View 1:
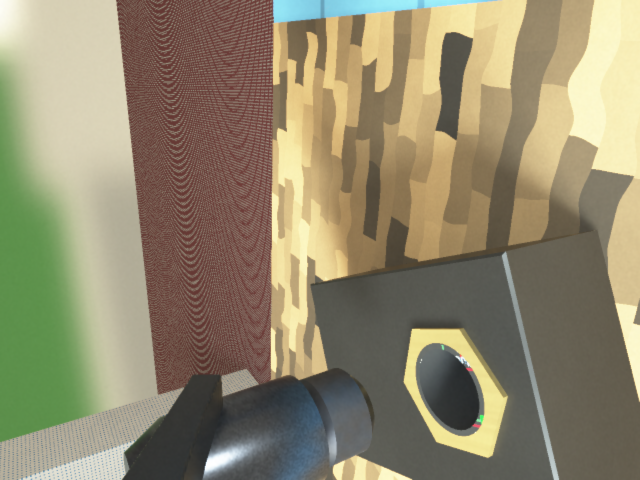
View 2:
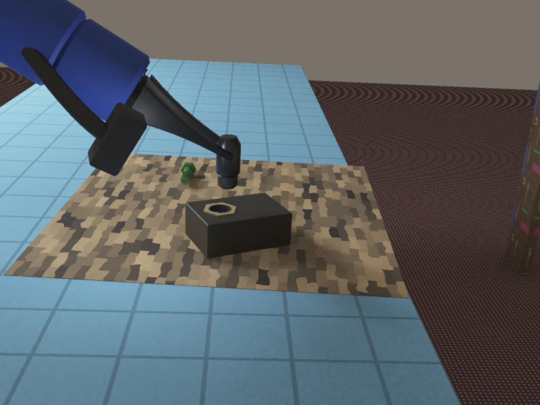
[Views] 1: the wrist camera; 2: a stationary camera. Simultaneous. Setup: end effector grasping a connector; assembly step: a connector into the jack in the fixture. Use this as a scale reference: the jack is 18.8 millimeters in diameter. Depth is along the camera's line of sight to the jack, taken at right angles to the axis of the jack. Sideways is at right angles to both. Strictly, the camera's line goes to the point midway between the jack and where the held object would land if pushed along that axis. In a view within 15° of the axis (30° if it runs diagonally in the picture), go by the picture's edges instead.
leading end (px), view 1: (357, 405)
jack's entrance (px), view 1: (447, 388)
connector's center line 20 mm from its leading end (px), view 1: (275, 437)
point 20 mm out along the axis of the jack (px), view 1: (378, 417)
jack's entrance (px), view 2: (220, 208)
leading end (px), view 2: (227, 187)
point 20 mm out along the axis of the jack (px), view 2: (220, 188)
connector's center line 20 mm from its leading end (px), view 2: (228, 165)
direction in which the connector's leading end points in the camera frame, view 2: [-0.05, 0.93, 0.35]
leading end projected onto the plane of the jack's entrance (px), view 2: (226, 208)
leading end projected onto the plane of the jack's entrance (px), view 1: (427, 377)
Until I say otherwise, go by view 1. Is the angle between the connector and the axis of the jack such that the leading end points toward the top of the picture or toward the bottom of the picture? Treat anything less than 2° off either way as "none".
none
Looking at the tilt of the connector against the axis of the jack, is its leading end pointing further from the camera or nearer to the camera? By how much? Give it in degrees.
0°
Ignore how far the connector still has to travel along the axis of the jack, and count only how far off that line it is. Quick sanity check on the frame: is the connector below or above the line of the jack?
Above
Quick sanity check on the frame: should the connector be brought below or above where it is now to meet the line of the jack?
Below
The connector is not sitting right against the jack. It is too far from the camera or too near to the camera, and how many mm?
Too far from the camera, by 5 mm.
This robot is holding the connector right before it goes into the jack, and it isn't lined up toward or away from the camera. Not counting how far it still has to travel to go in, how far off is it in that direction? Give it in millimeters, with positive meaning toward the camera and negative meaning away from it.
-5 mm
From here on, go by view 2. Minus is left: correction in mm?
-6 mm
